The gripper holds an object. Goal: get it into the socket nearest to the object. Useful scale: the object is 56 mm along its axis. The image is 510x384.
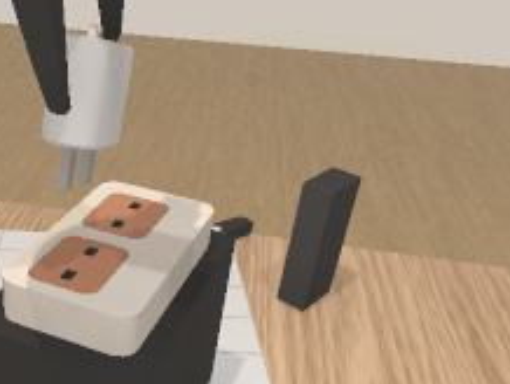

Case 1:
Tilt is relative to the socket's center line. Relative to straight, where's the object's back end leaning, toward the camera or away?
It's leaning away from the camera.
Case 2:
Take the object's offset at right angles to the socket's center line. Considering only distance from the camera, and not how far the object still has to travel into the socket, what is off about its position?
It is too close to the camera
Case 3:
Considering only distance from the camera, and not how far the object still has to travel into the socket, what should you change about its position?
Move it farther from the camera
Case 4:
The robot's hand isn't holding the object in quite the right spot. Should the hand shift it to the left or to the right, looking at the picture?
It should shift it to the right.
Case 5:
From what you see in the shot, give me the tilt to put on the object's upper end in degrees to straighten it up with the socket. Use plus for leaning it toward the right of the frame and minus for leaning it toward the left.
-8°
